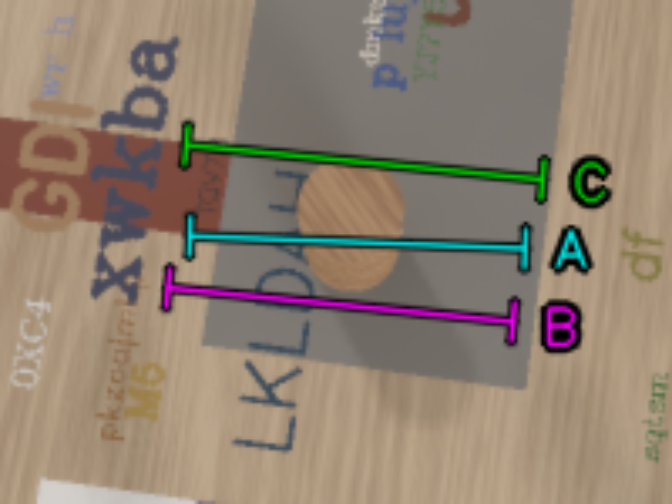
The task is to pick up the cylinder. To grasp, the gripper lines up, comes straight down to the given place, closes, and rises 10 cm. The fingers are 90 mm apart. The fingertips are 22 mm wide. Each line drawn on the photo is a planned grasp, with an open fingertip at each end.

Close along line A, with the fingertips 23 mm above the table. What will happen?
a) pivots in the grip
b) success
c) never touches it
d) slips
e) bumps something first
b
